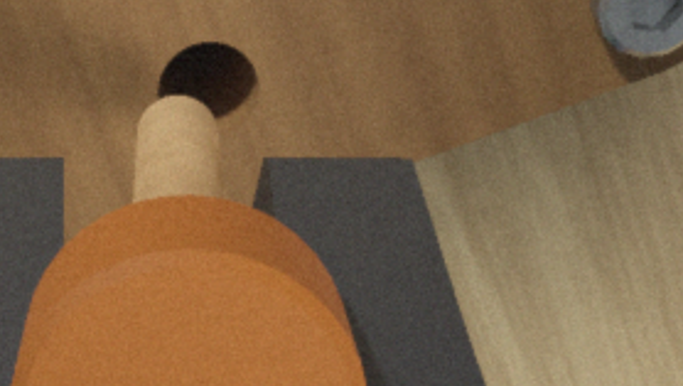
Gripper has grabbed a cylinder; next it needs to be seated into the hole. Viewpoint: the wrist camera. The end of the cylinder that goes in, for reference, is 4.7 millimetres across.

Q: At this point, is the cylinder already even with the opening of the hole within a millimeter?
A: no
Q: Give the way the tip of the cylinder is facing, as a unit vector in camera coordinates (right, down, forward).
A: [0.06, -0.34, 0.94]
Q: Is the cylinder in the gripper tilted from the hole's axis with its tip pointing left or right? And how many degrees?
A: right, 2°
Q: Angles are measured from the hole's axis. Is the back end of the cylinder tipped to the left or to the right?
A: left
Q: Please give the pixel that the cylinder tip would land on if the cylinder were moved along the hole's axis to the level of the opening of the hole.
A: [171, 103]
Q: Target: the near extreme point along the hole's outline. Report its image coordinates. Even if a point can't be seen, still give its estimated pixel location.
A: [197, 43]
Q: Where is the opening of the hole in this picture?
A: [208, 90]
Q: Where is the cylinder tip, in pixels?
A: [177, 132]
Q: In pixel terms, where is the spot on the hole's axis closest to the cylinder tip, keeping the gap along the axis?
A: [216, 119]
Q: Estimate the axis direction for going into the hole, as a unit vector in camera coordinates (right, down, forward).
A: [0.00, -0.43, 0.90]
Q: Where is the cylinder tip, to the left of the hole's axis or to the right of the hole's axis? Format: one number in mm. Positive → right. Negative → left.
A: -2.4
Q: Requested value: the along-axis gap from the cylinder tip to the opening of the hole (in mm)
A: 5.4 mm
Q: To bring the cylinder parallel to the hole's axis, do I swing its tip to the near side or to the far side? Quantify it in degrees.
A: near side, 6°
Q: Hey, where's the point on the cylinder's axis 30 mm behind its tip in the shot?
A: [183, 309]
